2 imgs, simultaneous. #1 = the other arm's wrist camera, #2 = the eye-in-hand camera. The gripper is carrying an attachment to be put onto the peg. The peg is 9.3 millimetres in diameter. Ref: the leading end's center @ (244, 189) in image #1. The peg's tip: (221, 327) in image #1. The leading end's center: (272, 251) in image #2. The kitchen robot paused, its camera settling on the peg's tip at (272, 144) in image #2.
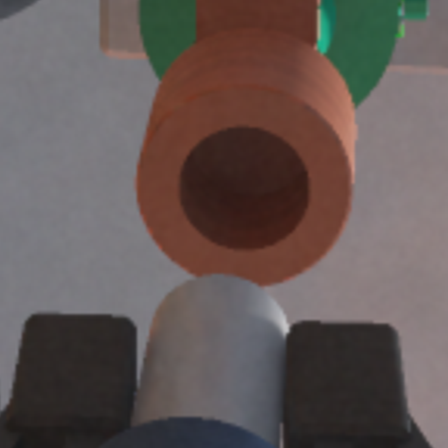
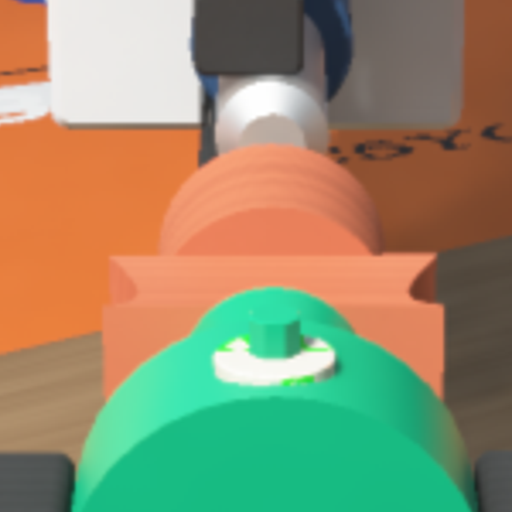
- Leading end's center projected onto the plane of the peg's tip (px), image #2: (272, 143)
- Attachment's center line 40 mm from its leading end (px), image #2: (275, 476)
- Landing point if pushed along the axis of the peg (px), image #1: (223, 327)
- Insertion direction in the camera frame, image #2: [-0.04, -0.44, 0.90]
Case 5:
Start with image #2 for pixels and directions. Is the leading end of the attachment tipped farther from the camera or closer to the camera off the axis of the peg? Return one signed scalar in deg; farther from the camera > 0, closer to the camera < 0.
-0.2
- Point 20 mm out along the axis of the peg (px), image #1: (237, 218)
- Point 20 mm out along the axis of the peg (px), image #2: (272, 226)
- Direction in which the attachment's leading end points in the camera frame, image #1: [-0.03, 0.45, -0.89]
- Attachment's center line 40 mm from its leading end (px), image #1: (266, 29)
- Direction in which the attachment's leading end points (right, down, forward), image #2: [-0.04, -0.44, 0.90]
